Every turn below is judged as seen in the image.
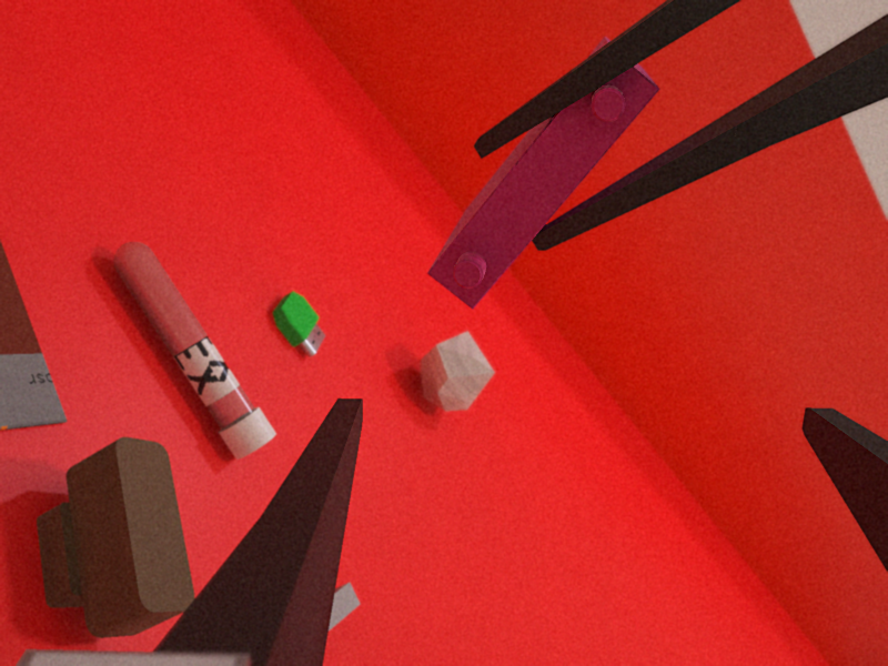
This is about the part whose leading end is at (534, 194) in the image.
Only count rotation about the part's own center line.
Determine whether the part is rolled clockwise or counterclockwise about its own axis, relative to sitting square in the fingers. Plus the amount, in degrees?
counterclockwise, 19.5 degrees
